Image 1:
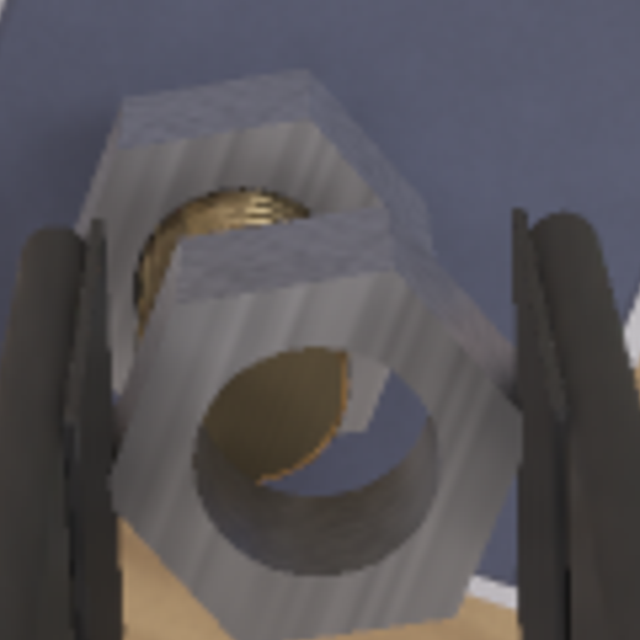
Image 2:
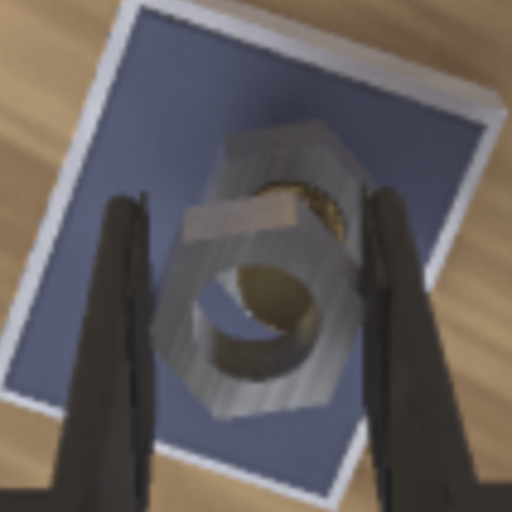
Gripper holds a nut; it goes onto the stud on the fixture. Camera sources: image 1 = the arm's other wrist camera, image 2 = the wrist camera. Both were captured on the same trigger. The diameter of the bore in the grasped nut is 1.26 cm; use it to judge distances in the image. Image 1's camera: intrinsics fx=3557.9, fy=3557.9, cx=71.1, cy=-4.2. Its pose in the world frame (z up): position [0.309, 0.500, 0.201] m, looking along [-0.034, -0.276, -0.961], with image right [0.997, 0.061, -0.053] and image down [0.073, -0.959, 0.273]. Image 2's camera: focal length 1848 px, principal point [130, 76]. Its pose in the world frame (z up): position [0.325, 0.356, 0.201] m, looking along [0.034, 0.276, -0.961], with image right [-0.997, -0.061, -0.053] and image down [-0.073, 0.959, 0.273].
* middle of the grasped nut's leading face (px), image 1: [314, 387]
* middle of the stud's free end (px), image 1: [240, 386]
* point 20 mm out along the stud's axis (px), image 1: [237, 543]
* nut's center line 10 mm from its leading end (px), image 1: [316, 461]
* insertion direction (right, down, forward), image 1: [0.05, -0.27, 0.96]
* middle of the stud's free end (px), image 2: [293, 283]
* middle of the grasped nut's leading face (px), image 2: [255, 284]
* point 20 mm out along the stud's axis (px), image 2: [300, 365]
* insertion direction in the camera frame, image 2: [0.05, -0.27, 0.96]
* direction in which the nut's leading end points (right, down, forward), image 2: [0.05, -0.27, 0.96]
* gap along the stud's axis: 0 mm
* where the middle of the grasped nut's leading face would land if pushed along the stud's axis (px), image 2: [255, 283]
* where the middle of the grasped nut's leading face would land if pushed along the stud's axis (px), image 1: [314, 386]
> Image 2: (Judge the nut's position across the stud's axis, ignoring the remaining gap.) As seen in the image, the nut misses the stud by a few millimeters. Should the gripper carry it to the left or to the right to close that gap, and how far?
To the right, 4 mm
